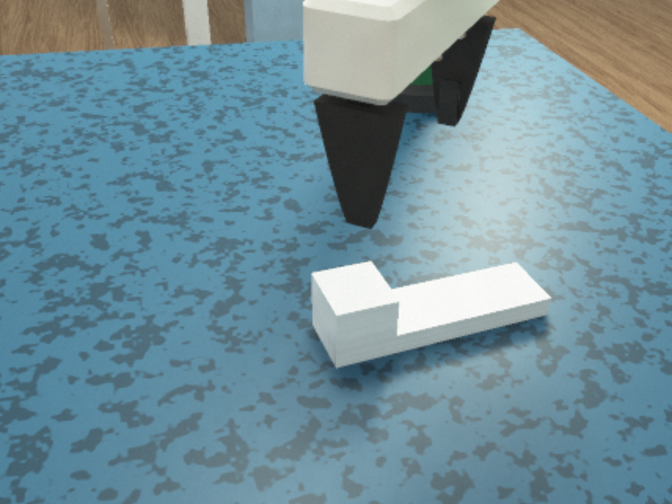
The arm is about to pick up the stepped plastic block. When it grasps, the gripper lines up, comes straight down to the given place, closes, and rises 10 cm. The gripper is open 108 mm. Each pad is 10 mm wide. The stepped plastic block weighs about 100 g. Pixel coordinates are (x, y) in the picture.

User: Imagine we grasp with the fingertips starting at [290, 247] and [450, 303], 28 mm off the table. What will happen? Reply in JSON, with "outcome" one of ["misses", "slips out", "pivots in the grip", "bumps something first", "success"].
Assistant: {"outcome": "slips out"}
